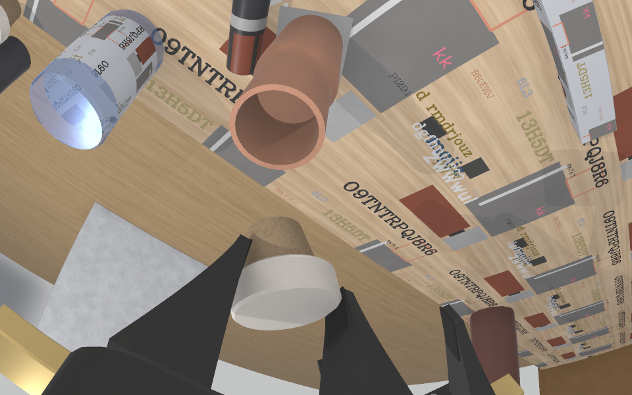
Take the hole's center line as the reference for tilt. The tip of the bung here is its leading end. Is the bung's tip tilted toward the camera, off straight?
Yes.
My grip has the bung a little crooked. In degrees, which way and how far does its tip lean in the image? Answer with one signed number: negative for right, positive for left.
20°
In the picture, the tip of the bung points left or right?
left
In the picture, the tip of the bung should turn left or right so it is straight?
right
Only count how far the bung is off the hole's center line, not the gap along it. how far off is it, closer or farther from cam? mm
farther, 41.9 mm
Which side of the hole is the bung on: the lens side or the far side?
the far side
